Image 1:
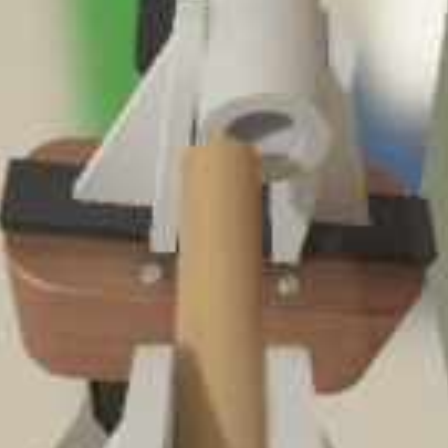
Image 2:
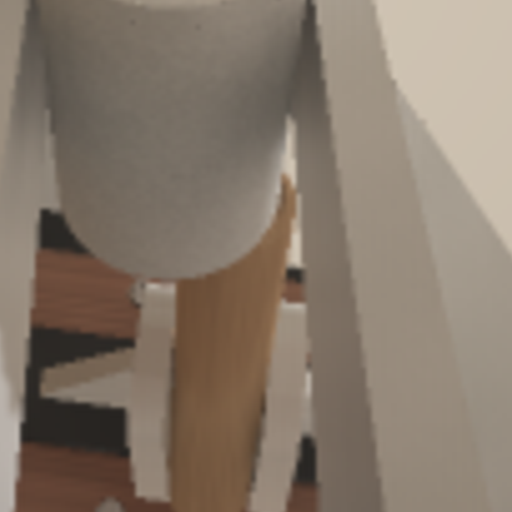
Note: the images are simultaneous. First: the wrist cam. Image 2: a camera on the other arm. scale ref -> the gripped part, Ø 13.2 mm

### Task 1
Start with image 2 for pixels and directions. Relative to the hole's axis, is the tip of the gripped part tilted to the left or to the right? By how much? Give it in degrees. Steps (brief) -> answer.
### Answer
Tip at (239, 191)
50 mm back along its center line: (218, 388)
If it were straight, that would be at (222, 389)
The difference has a component of 3.8 px to the left
At about 7.09 px/mm, that's 3.8 / 7.09 = 0.5 mm
Its back end leans asin(0.5 / 50) = 1° that way, so its tip points to the right
So: Right, 1°
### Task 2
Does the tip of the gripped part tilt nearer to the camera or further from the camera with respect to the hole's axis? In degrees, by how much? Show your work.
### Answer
Tip at (239, 191)
50 mm back along its center line: (218, 388)
If it were straight, that would be at (222, 389)
The difference has a component of 0.1 px further from the camera
At about 7.03 px/mm, that's 0.1 / 7.03 = 0.0 mm
Its back end leans asin(0.0 / 50) = 0° that way
So: 0°
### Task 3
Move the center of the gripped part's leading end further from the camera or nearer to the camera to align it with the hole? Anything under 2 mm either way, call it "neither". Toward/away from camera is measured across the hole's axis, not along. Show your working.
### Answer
Image 2: tip at (239, 191), hole at (168, 177)
Image 1: tip at (220, 157), hole at (263, 141)
Let g be the gap along the axis, d the offset away from image 2's camera, and s the offset to the right in image 2
s ≈ 7.9 mm
In image 2 it looks 1.4 mm out along the axis: 0.55 g - 0.83 d + 0.05 s = 1.4
In image 1 it looks 2.2 mm out along the axis: 0.76 g - 0.65 d - 0.09 s = 2.2
Solving: g = 6.5 mm, d = 3.1 mm
So: Nearer
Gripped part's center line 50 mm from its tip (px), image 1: (220, 440)
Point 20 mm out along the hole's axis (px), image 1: (265, 235)
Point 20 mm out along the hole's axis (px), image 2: (167, 272)
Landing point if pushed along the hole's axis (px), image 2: (242, 157)
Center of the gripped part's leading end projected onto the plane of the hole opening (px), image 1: (220, 127)
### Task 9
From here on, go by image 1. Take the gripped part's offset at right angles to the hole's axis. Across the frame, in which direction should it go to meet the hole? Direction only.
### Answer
right
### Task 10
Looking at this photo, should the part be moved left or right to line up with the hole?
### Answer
It should be moved right.
